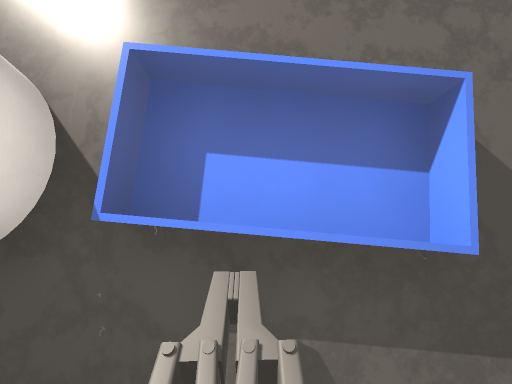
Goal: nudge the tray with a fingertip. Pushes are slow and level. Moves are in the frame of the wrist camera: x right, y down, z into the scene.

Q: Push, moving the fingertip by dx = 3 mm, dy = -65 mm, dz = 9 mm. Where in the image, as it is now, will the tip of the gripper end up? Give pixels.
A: [242, 165]

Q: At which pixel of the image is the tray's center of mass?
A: [285, 154]

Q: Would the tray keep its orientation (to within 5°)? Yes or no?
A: No
